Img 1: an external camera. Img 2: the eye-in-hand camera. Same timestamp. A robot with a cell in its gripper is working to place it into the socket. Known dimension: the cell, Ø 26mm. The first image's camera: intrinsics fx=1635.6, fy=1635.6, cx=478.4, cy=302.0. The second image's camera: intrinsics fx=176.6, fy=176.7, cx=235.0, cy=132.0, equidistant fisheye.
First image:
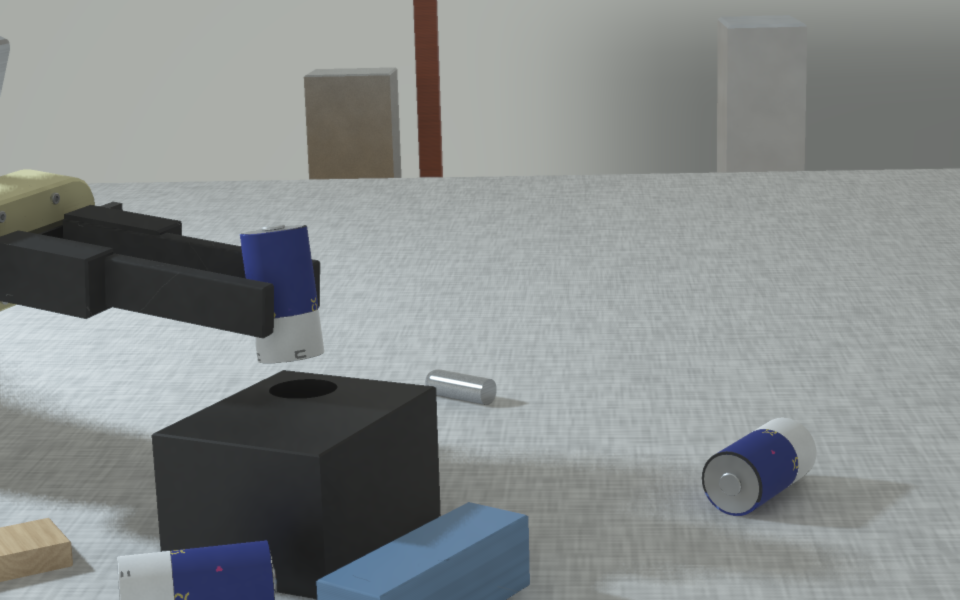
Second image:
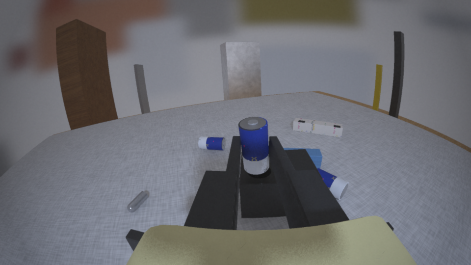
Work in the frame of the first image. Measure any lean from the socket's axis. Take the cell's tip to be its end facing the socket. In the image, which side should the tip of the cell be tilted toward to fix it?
Left

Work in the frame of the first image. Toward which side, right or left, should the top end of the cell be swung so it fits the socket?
right

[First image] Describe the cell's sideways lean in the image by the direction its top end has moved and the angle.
Left, 5°

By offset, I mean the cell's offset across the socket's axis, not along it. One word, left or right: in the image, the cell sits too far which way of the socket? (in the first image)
left

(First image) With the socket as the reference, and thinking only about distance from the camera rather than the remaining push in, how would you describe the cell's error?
Further from the camera than the target

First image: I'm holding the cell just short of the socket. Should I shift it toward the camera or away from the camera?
I should shift it toward the camera.

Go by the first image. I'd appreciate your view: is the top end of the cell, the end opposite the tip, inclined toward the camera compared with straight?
No
